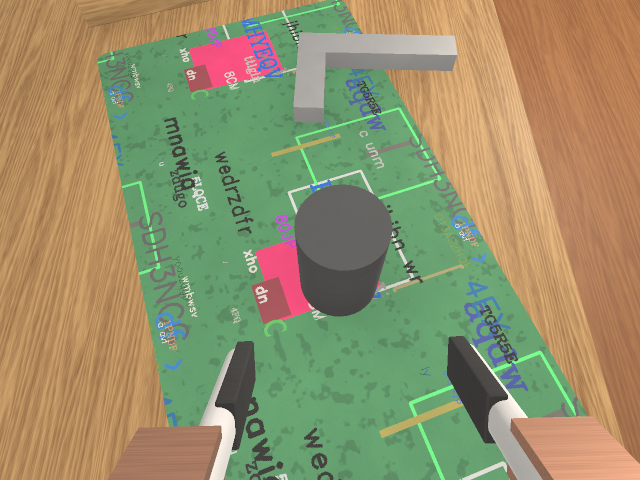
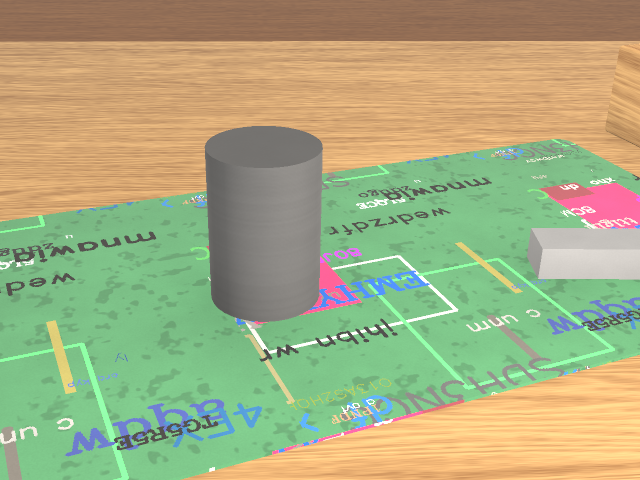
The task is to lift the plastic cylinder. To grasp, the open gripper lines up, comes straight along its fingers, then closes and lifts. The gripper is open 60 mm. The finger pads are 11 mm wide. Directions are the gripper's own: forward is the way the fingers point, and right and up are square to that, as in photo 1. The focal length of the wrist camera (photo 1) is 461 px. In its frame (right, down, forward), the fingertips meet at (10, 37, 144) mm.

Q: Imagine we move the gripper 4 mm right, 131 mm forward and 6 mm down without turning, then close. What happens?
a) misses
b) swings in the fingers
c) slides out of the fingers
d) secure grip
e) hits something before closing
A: d

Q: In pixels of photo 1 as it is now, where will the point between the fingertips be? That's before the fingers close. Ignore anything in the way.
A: (340, 262)

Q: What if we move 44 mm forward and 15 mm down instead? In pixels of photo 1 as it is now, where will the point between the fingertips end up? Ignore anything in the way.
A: (343, 341)

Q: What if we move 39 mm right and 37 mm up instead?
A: (484, 238)

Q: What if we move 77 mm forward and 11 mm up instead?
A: (338, 258)

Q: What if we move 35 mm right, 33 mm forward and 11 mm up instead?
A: (435, 287)
